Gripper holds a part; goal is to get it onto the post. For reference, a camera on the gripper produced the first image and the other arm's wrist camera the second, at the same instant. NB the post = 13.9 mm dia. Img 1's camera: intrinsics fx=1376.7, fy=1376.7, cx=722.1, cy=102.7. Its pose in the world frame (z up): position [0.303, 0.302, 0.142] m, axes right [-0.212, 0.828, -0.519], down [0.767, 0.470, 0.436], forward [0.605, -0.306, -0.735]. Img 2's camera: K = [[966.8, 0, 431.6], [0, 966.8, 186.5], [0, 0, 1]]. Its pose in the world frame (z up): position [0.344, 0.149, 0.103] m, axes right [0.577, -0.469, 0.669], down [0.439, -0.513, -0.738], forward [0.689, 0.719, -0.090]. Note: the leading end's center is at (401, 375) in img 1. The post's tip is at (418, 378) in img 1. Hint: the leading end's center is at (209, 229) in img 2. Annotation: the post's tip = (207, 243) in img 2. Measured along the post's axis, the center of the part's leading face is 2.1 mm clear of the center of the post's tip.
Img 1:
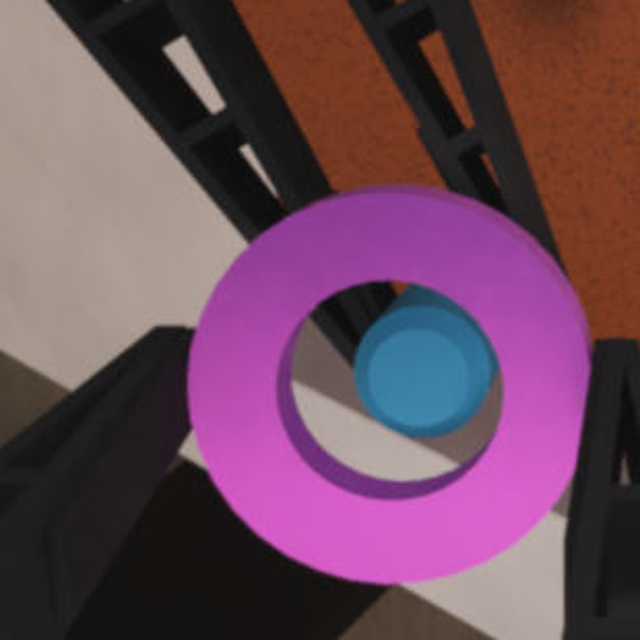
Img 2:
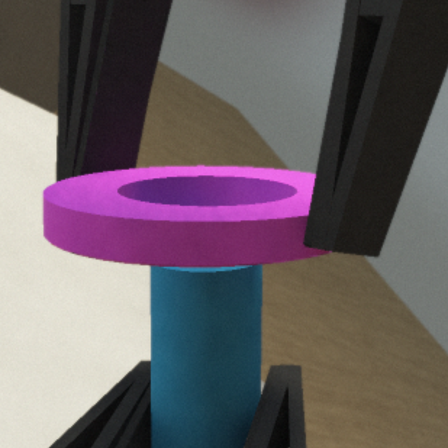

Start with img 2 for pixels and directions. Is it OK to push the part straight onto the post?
Yes. It's lined up and straight, so slide it straight on.
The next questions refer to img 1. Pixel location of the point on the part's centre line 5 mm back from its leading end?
(390, 391)
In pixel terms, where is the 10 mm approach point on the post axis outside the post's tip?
(396, 410)
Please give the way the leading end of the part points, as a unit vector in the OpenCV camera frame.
[-0.01, -0.11, 0.99]
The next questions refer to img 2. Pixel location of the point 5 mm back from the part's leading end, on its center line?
(209, 189)
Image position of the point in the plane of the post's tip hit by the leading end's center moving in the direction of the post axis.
(208, 246)
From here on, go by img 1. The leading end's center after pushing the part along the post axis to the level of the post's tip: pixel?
(406, 368)
